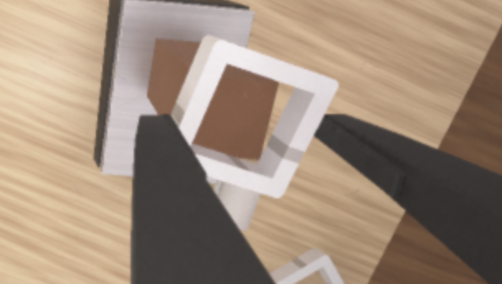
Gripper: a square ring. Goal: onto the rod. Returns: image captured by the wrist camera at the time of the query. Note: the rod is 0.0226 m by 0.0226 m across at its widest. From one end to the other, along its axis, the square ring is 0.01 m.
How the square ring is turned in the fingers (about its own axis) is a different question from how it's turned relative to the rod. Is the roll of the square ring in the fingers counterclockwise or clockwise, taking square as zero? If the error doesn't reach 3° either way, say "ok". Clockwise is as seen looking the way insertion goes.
clockwise

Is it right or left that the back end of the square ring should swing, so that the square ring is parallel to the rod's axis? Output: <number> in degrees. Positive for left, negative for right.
0.8

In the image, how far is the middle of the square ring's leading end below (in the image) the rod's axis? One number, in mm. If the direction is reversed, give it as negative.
-3.1

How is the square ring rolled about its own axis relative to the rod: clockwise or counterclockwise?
clockwise

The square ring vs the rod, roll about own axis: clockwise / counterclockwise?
clockwise

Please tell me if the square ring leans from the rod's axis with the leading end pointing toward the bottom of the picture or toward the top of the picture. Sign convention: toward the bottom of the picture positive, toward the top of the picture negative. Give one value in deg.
2.3
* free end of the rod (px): [228, 118]
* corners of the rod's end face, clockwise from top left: [195, 75], [279, 82], [260, 160], [181, 153]
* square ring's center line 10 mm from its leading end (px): [250, 122]
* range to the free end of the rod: 14.8 cm
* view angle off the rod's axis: 25.9°
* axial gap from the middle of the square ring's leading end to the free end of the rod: 3.8 mm
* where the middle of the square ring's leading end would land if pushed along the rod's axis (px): [231, 108]
